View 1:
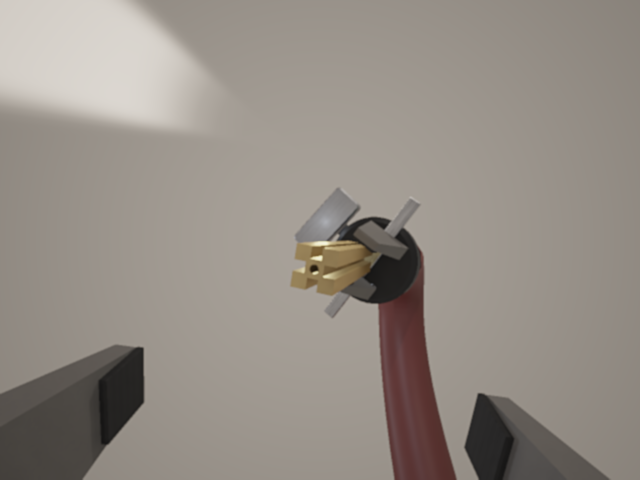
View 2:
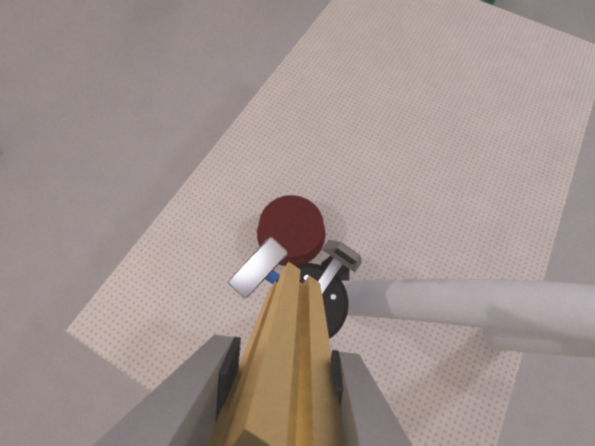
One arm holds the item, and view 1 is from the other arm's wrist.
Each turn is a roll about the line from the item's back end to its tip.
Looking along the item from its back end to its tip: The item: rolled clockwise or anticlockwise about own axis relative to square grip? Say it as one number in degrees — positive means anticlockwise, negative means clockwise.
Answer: -27
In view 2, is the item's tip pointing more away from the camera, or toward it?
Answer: away
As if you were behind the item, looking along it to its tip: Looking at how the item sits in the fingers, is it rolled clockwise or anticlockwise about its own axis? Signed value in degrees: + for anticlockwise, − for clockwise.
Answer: -27
